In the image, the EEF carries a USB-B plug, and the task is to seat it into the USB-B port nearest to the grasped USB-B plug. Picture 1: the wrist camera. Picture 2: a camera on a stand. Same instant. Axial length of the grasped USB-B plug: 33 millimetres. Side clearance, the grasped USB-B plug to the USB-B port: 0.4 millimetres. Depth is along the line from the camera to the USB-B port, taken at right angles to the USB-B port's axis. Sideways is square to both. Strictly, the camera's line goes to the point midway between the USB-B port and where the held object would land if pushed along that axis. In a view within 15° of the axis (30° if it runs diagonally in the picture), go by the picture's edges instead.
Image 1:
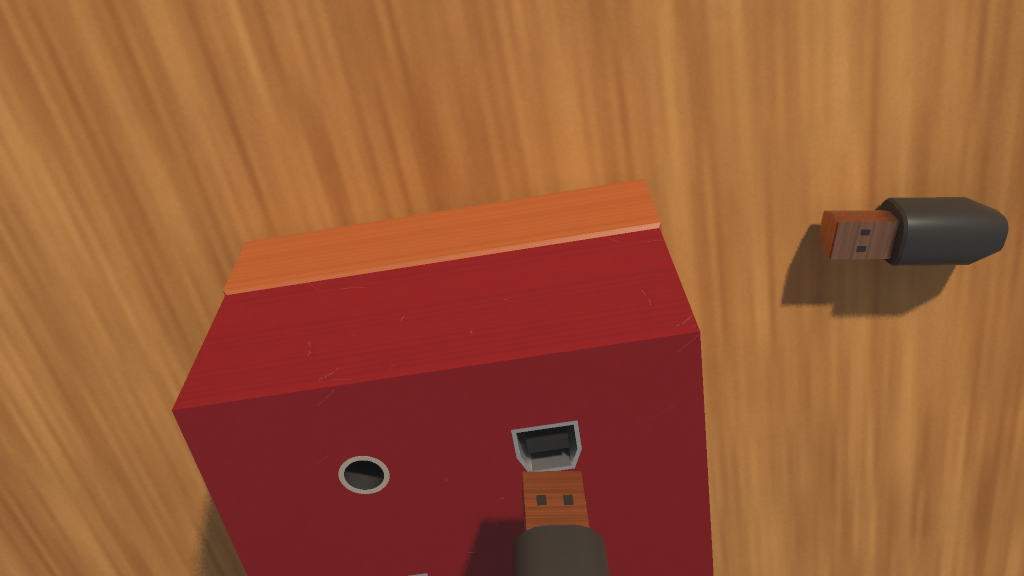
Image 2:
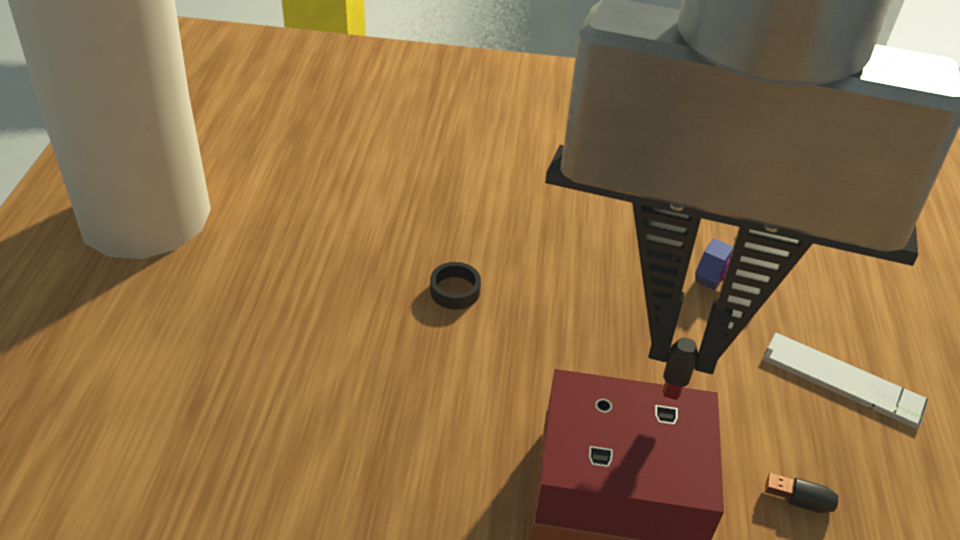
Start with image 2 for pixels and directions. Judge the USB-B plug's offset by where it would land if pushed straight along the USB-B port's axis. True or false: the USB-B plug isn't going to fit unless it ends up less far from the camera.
True

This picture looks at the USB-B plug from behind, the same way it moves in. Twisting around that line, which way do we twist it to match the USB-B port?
Counterclockwise.

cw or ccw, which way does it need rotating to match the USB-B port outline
ccw

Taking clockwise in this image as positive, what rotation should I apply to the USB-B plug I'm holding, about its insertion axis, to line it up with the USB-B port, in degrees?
-10°

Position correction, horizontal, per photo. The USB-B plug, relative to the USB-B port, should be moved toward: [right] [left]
Right
